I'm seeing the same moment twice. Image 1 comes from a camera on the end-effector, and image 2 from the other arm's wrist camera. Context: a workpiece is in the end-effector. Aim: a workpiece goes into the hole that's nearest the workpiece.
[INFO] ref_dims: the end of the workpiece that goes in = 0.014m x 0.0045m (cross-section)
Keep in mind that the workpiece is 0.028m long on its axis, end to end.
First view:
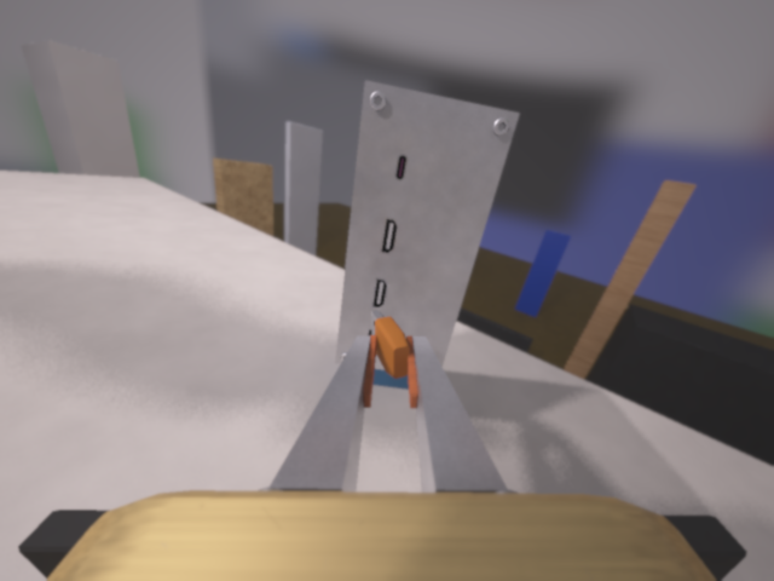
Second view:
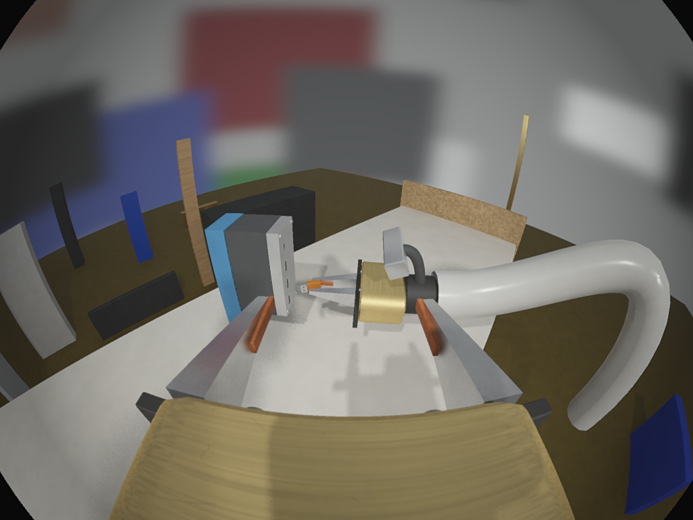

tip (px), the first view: (376, 324)
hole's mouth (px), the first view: (380, 294)
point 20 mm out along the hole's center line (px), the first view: (377, 314)
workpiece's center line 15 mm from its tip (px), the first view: (388, 343)
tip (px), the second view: (300, 288)
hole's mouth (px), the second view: (287, 283)
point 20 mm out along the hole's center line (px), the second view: (301, 284)
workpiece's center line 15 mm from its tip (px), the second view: (311, 286)
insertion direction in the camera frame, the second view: [-1.00, -0.08, 0.04]
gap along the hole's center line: 17.9 mm
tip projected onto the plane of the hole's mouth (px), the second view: (287, 286)
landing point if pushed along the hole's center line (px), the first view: (378, 305)
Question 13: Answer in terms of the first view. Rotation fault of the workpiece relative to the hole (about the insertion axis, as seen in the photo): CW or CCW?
CCW
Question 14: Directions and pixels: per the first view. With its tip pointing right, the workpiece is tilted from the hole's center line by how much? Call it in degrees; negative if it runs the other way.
-21
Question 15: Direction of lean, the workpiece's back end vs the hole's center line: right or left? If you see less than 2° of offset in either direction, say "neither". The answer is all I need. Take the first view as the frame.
right
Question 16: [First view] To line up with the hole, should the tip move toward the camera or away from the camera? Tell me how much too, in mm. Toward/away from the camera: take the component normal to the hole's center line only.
6.0 mm toward
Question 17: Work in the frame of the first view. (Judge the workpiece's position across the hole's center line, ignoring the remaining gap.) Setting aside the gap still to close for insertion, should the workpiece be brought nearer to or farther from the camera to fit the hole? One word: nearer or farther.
nearer
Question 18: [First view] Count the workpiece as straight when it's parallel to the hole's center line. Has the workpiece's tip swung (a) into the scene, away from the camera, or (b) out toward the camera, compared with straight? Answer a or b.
a
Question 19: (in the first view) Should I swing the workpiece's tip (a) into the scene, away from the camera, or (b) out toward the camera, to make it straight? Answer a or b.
b
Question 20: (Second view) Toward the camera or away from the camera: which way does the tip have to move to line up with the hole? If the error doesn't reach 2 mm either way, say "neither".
toward
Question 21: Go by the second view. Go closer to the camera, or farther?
Closer.
